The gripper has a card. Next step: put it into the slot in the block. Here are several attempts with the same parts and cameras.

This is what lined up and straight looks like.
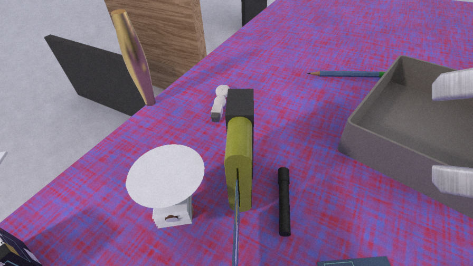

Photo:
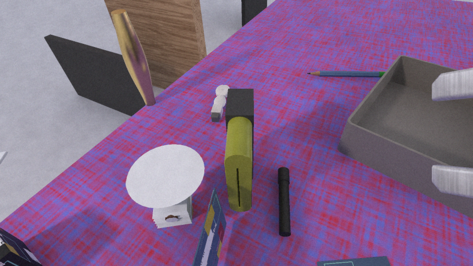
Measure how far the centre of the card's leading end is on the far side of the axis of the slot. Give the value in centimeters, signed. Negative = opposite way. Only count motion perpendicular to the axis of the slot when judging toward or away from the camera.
+0.93

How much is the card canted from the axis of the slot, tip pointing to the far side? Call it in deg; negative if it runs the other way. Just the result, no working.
-1

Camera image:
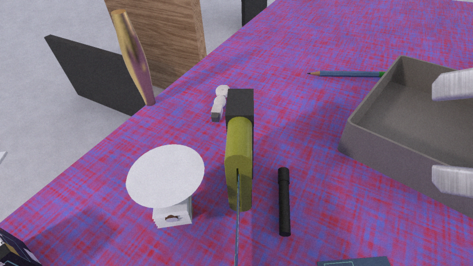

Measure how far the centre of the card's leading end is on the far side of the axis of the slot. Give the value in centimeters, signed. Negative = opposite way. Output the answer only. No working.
+0.45

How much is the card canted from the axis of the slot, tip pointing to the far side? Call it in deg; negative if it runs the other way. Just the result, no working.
+1

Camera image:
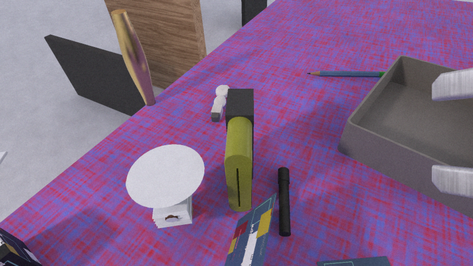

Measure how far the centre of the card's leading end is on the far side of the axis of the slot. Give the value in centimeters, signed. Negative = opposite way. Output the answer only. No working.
+0.13

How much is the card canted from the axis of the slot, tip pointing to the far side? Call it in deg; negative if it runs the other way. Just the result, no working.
+4

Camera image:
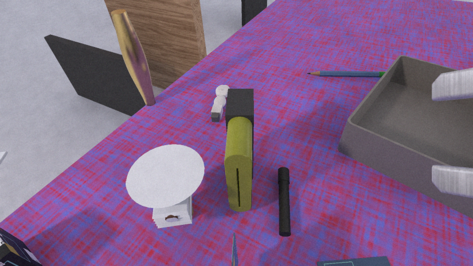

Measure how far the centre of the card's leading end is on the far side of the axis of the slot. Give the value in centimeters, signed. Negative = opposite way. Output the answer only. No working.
+0.01

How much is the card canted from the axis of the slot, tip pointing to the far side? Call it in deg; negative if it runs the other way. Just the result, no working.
-2

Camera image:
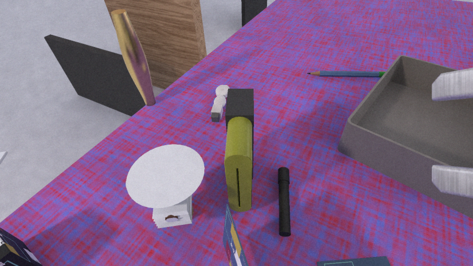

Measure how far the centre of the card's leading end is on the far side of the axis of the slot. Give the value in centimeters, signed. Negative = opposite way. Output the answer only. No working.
0.00

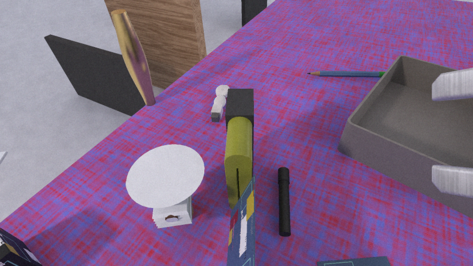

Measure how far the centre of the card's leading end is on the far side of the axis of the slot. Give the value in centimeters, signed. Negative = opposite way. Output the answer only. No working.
+0.08

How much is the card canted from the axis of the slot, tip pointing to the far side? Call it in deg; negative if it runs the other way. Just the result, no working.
+3

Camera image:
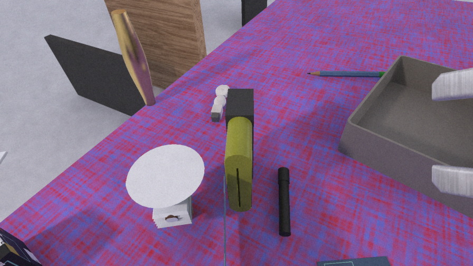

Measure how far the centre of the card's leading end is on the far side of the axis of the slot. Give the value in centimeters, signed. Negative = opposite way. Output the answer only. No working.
+0.51

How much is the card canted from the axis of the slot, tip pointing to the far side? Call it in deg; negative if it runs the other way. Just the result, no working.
0
